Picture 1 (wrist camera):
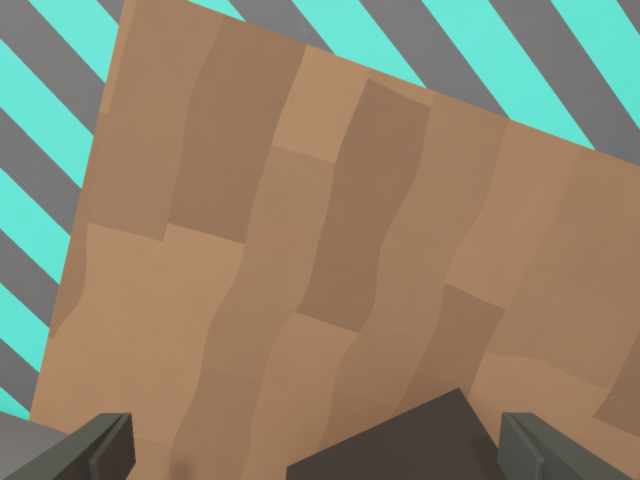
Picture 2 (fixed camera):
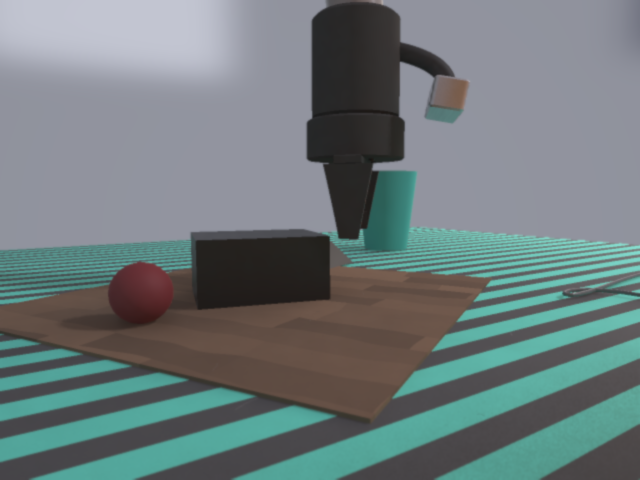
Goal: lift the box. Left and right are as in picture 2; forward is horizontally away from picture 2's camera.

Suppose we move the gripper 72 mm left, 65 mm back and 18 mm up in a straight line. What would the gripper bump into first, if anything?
Nothing
